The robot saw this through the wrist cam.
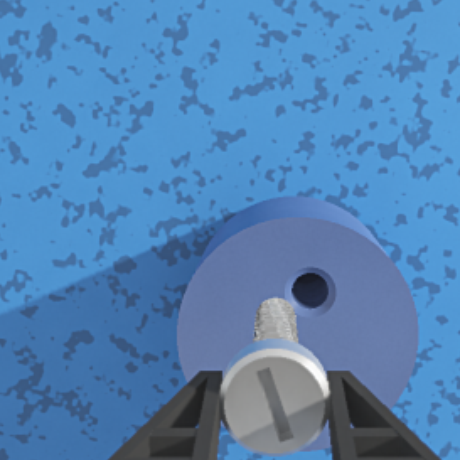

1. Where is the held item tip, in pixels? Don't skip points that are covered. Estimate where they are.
(275, 316)

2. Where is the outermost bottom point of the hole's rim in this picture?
(310, 310)

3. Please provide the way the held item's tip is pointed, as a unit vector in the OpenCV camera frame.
[0.00, -0.11, 0.99]

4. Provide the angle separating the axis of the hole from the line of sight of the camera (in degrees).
13.6°

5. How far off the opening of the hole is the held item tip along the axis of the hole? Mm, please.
Can't tell exactly when looking along the axis: about 34 to 55 mm. A side view would help.

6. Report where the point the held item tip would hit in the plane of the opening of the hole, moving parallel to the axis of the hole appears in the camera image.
(275, 273)

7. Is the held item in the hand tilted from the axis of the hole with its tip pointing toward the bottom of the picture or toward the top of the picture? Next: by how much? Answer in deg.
Down, 1.1°

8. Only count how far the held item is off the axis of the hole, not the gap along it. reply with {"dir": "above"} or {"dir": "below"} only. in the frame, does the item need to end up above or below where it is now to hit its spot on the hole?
{"dir": "below"}

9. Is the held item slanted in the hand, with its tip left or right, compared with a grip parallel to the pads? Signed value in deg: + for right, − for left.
0.2
